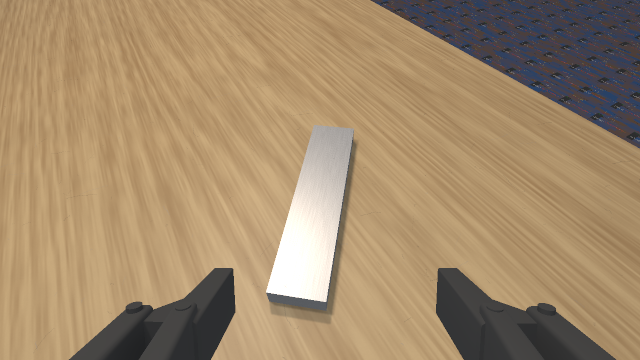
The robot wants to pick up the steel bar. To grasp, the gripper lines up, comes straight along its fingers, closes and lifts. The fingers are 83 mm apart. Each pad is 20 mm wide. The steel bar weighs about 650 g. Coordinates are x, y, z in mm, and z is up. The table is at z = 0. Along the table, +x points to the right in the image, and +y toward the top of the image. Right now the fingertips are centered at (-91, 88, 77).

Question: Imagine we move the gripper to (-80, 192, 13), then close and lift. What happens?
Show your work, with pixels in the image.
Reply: Open fingertips: (289, 193) and (398, 192)
Their height above the table: 13 mm
Way in: clear.
The fingers overlap it by 13 mm from their tips.
Width at the pads: 36 mm
Once gripped, the pads press on it head-on.
Weight: about 650 g
Center of mass: (318, 200)
The pads can hold that.
Answer: It's held firmly, and lifts cleanly.

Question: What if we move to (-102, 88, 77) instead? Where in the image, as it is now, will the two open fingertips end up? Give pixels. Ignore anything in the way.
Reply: (209, 291) and (410, 291)

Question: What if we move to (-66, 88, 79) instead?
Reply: (294, 287) and (501, 288)

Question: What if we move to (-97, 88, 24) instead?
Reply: (245, 331) and (401, 332)

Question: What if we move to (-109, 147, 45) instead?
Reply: (233, 217) and (371, 217)

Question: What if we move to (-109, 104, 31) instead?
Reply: (224, 297) and (376, 297)

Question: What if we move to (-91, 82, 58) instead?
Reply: (241, 320) and (429, 321)

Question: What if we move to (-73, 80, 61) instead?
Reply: (281, 323) and (475, 324)

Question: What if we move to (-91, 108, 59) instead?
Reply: (249, 266) and (418, 266)
